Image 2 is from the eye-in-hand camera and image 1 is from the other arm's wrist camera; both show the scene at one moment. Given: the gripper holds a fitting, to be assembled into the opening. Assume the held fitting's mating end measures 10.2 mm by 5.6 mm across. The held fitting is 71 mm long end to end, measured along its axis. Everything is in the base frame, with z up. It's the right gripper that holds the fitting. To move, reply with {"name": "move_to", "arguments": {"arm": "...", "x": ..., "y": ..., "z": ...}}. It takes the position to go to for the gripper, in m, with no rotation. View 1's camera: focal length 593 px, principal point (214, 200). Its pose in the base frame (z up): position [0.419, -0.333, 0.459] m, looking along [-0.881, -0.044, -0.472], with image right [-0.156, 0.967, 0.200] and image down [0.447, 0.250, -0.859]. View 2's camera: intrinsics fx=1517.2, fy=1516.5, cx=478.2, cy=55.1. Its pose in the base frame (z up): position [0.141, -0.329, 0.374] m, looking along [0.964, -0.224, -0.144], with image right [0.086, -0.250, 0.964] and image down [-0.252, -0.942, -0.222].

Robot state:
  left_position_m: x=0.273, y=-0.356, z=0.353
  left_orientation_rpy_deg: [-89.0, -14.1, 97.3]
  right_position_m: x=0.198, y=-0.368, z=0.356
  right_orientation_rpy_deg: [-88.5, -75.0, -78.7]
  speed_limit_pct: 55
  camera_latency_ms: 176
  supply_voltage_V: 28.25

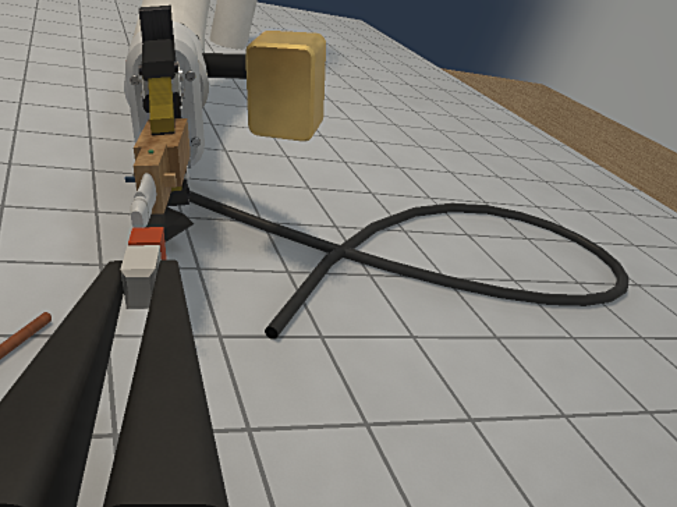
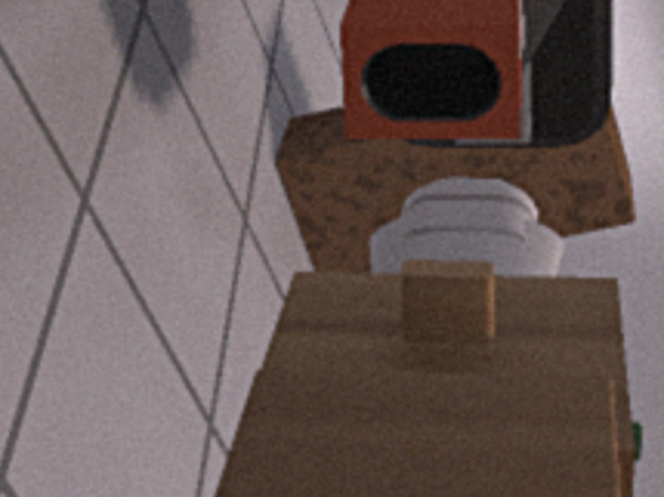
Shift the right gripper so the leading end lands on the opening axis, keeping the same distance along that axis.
{"name": "move_to", "arguments": {"arm": "right", "x": 0.197, "y": -0.362, "z": 0.354}}

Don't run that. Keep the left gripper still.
{"name": "move_to", "arguments": {"arm": "left", "x": 0.273, "y": -0.356, "z": 0.353}}

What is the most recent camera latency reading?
176 ms
